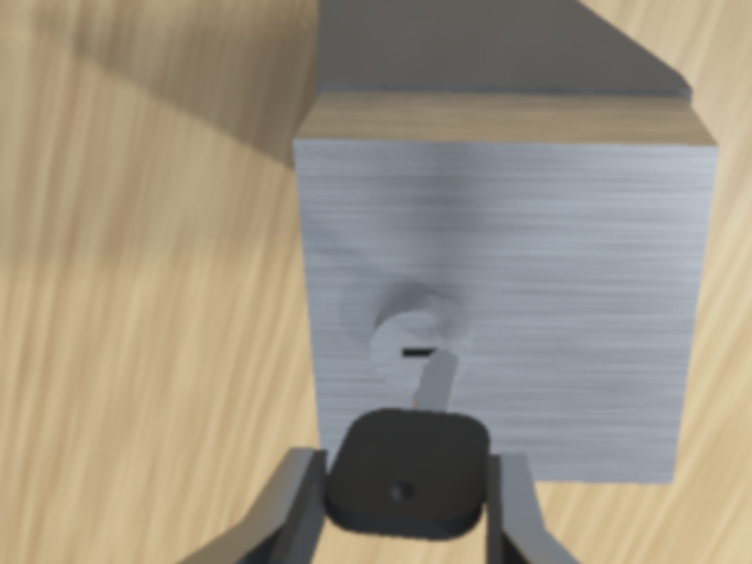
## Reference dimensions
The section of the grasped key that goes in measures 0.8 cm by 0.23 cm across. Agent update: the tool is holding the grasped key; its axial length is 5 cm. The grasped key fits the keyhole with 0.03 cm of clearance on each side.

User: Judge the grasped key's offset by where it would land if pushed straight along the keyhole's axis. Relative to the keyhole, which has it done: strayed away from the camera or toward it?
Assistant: toward
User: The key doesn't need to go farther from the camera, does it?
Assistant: Yes, it does.
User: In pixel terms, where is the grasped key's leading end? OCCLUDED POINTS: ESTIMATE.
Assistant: (443, 354)
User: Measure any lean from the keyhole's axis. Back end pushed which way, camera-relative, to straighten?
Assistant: Away from the camera.
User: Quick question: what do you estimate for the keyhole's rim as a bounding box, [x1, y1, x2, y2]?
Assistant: [401, 347, 438, 358]
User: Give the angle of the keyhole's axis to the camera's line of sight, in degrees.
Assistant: 45°
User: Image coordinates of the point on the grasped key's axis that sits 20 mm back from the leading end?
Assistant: (428, 407)
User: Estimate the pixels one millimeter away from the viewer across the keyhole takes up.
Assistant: 3.4
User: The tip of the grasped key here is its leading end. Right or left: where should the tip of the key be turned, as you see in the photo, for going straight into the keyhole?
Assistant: left
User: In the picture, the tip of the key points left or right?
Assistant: right
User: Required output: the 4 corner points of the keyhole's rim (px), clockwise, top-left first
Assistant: (401, 347), (438, 348), (438, 358), (401, 357)
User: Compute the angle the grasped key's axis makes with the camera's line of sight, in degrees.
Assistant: 29°
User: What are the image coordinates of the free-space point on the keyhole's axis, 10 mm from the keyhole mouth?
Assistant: (415, 388)
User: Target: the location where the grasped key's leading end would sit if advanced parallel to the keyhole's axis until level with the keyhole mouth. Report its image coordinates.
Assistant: (443, 346)
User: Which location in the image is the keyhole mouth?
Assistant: (420, 352)
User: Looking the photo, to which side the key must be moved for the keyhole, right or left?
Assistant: Left
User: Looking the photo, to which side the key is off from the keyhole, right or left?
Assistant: Right
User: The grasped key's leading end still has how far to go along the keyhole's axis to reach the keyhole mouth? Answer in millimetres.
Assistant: 2 mm
